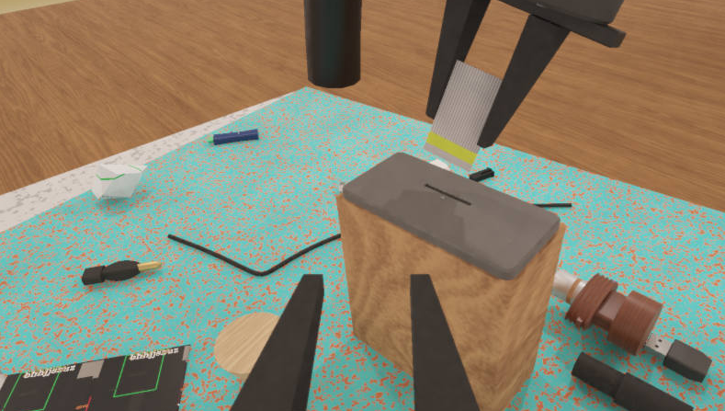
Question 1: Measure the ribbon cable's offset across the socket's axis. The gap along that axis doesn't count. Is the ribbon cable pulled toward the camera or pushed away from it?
pushed
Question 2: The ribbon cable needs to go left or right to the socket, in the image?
Right
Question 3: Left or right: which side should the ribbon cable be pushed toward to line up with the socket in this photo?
right
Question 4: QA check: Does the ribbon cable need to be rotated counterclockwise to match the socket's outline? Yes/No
No
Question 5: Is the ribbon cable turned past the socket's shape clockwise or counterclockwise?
counterclockwise
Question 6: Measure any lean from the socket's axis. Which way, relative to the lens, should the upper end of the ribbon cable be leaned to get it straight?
Toward the lens
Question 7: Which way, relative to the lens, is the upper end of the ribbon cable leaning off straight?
Away from the lens
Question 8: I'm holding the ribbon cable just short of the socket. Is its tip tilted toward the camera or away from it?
Toward the camera.
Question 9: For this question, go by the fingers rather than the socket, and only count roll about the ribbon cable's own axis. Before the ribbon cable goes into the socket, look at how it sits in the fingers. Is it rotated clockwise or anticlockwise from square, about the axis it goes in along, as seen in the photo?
It's rotated anticlockwise from square.
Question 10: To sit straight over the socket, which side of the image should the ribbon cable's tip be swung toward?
Right
